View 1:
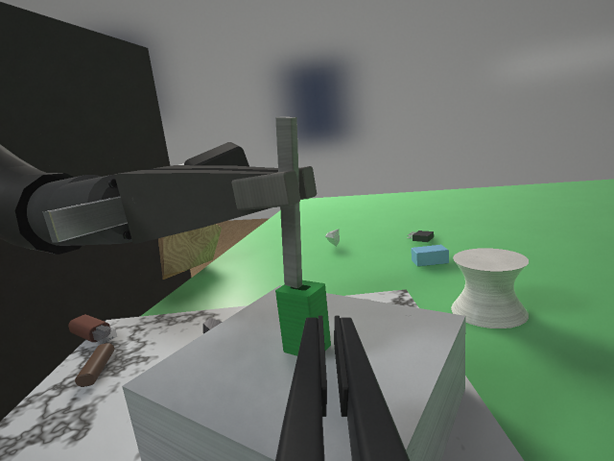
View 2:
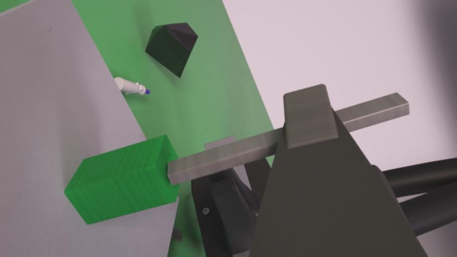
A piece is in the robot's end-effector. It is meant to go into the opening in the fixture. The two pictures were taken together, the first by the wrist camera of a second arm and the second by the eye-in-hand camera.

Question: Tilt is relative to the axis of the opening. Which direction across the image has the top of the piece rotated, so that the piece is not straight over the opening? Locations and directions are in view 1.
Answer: Right
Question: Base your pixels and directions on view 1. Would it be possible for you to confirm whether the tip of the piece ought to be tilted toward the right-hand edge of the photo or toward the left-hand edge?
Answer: It ought to be tilted toward the right-hand edge.
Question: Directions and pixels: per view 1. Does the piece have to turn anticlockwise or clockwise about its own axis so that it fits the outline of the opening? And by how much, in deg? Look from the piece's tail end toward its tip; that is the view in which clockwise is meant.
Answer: 2° clockwise
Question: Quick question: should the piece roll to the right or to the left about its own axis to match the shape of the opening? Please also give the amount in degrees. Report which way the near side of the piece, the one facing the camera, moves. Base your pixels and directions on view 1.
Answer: 2° left
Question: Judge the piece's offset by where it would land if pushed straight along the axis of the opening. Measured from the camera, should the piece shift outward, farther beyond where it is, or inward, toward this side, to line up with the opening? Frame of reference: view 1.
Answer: Inward
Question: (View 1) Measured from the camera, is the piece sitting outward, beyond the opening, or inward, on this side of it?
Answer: Outward
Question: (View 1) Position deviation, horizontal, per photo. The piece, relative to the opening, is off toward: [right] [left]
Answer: Left
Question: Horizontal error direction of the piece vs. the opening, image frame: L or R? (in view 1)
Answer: L
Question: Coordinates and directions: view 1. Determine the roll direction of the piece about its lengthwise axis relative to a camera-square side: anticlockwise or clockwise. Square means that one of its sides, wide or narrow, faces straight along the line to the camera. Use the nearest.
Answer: clockwise
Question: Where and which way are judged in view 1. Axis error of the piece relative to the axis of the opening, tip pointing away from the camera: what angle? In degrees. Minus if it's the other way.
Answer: +7
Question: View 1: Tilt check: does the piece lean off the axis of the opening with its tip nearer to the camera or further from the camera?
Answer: further
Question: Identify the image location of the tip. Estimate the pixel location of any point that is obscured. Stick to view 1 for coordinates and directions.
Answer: [293, 284]
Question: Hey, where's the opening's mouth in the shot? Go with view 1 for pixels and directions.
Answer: [300, 287]
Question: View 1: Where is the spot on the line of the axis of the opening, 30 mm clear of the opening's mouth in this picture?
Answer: [293, 225]
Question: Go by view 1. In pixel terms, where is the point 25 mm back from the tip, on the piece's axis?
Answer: [291, 235]
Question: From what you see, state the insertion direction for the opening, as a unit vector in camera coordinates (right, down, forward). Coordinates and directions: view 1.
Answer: [0.10, 0.96, 0.25]
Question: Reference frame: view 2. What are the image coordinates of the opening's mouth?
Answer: [170, 167]
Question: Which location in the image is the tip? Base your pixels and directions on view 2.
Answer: [170, 173]
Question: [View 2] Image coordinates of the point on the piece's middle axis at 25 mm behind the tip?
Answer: [244, 151]
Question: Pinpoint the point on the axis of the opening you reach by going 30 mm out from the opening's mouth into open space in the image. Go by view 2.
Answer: [256, 142]
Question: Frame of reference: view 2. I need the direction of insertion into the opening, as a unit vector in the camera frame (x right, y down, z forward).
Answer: [-0.94, 0.28, 0.19]
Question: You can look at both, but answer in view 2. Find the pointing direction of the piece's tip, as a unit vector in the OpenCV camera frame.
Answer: [-0.95, 0.29, 0.06]
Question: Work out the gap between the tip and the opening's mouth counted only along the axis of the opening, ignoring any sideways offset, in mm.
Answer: 0.8
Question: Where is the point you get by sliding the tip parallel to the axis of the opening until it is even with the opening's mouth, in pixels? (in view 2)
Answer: [168, 174]
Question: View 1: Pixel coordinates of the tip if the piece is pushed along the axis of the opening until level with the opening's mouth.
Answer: [293, 285]
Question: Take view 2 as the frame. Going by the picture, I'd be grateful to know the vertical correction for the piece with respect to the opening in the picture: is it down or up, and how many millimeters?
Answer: Up, 2.0 mm
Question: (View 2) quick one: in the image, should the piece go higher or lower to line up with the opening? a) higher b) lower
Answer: a
